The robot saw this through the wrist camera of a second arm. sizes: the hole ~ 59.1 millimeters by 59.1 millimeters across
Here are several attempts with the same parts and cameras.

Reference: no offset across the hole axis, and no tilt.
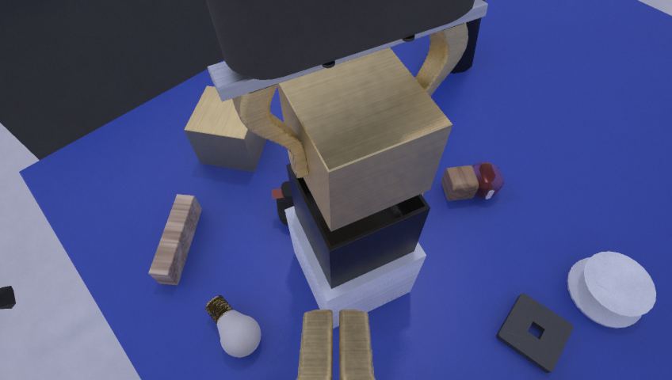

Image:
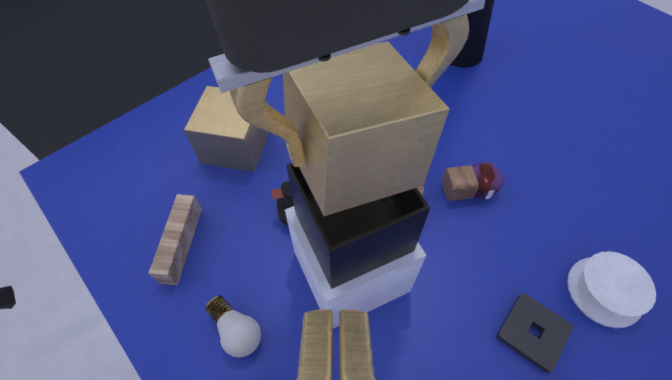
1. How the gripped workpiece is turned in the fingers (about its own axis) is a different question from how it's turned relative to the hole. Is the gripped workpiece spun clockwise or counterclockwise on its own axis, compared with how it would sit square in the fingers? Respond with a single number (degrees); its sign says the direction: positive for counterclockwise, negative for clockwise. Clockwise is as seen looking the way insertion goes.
0.6
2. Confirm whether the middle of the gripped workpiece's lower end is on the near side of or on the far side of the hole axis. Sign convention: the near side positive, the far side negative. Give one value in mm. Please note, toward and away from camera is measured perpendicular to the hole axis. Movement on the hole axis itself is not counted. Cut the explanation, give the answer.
-4.7
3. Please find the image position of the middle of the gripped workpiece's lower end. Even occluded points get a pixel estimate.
x=352, y=163
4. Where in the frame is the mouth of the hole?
x=355, y=185
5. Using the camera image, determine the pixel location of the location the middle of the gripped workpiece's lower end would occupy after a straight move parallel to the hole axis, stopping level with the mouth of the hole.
x=351, y=178

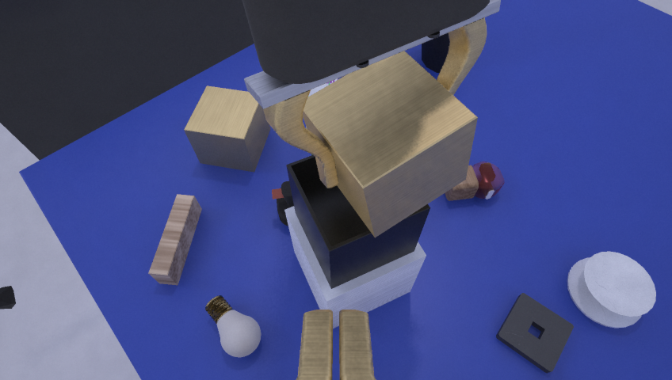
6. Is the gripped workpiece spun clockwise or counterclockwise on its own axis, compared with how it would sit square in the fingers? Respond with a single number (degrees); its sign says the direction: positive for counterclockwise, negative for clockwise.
-0.2
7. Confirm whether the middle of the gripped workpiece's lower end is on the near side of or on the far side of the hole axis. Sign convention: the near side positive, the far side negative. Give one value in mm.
-3.7
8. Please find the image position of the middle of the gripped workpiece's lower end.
x=389, y=171
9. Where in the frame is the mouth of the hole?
x=355, y=185
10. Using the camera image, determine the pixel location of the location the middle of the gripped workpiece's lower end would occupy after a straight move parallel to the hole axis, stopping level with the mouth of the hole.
x=387, y=183

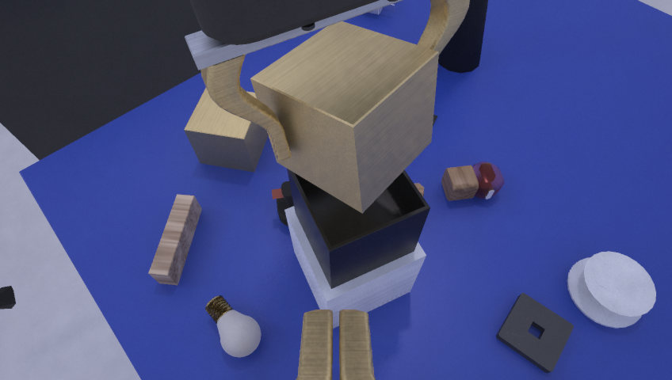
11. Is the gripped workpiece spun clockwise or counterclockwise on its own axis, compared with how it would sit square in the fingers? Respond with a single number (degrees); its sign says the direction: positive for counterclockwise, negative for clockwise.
24.9
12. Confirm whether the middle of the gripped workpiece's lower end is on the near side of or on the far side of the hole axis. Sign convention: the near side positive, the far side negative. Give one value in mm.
-1.6
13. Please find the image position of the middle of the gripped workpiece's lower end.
x=353, y=153
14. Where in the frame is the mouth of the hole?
x=355, y=185
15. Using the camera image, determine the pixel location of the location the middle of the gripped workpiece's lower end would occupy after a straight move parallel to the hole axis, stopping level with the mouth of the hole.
x=352, y=182

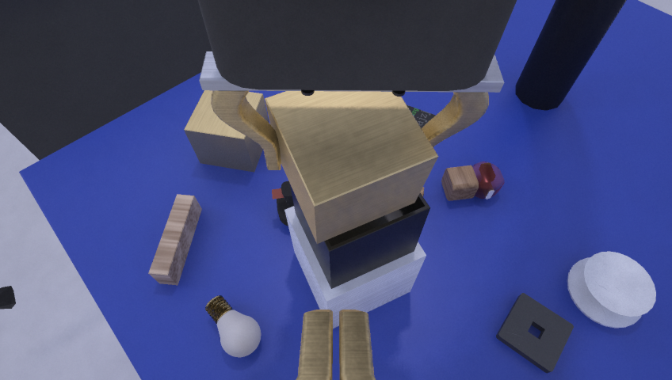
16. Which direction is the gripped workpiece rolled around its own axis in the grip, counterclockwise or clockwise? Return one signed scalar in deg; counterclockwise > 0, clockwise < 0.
23.8
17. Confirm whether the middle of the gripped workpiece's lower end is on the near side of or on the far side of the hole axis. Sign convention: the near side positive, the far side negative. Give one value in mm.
2.9
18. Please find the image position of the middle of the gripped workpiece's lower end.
x=344, y=178
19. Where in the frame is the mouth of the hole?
x=355, y=185
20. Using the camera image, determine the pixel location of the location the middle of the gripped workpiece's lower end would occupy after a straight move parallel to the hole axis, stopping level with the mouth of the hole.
x=344, y=188

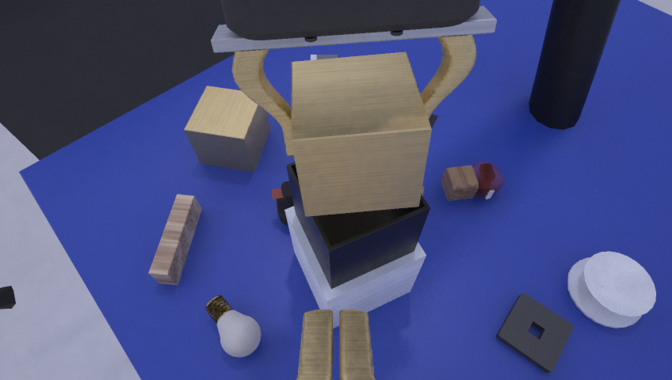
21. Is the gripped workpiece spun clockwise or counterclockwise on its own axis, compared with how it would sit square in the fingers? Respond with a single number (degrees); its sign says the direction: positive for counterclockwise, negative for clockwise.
1.7
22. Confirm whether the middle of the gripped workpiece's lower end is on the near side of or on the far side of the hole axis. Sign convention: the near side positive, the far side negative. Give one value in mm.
0.0
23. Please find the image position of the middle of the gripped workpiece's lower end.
x=356, y=170
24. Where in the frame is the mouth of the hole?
x=355, y=185
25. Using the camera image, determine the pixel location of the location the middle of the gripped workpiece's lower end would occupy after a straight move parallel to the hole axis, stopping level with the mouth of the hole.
x=355, y=185

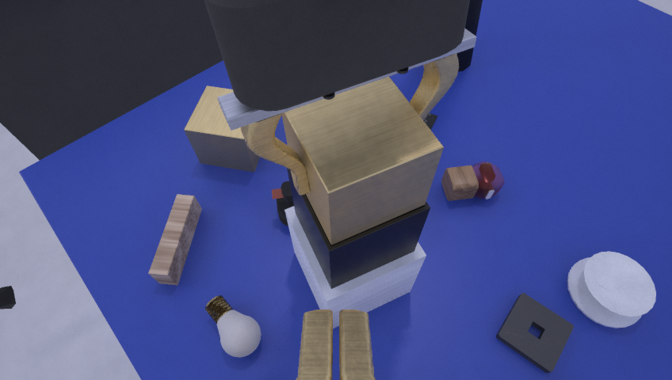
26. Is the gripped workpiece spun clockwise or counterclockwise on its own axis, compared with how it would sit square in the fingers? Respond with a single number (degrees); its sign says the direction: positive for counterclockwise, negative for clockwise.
0.0
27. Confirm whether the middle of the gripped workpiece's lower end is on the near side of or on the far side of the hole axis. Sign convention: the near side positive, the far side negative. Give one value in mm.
0.1
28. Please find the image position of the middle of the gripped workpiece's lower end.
x=355, y=184
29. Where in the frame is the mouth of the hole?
x=355, y=185
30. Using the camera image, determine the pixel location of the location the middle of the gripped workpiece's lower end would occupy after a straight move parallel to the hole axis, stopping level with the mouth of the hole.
x=355, y=185
